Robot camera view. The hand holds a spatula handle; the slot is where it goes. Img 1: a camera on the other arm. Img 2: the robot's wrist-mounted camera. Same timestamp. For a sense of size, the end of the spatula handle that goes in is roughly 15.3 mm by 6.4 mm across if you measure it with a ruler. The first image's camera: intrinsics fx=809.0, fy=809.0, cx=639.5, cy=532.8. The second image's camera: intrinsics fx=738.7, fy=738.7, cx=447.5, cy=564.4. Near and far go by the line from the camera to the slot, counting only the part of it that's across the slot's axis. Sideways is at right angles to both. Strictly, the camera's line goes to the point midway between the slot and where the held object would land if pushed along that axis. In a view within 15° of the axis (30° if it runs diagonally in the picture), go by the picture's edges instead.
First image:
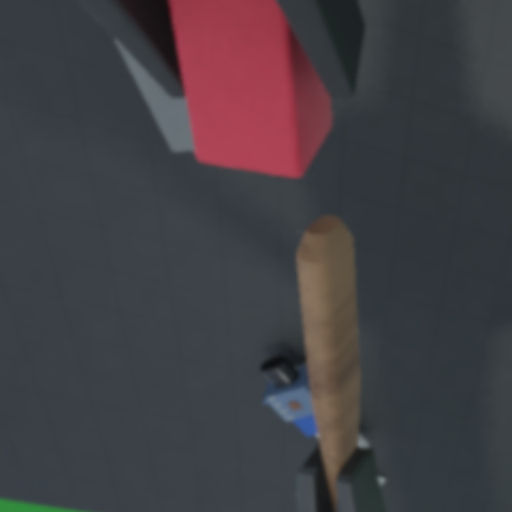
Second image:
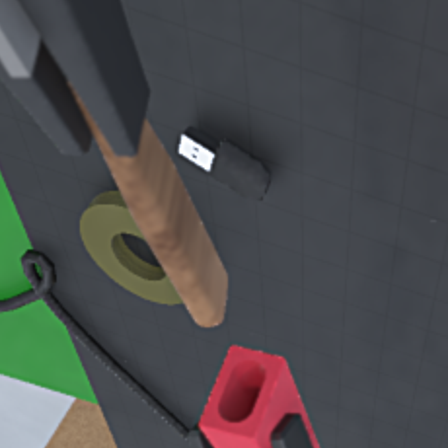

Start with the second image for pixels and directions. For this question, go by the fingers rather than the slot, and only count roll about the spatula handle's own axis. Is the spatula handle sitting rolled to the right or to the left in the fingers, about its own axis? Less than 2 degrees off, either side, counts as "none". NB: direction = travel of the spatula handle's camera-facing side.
none

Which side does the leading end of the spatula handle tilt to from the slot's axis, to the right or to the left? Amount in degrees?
1 degree right

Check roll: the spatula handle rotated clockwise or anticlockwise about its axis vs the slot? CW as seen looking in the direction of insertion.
Anticlockwise

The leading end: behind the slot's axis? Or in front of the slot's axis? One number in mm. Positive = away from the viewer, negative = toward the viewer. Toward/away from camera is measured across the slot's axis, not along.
11.1

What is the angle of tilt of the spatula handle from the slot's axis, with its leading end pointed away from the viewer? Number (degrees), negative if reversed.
1
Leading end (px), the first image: (323, 225)
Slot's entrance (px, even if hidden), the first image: (269, 142)
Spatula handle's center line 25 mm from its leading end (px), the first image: (333, 345)
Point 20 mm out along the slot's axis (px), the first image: (282, 260)
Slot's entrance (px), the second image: (242, 391)
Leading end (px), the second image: (216, 307)
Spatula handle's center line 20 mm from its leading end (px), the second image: (185, 248)
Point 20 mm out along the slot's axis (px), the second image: (217, 345)
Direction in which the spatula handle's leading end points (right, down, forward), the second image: [0.02, 0.26, 0.97]
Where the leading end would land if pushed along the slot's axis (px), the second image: (237, 350)
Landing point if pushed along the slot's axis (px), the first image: (316, 125)

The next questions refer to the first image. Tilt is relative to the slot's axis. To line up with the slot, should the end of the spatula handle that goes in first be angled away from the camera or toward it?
toward

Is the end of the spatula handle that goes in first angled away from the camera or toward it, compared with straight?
away
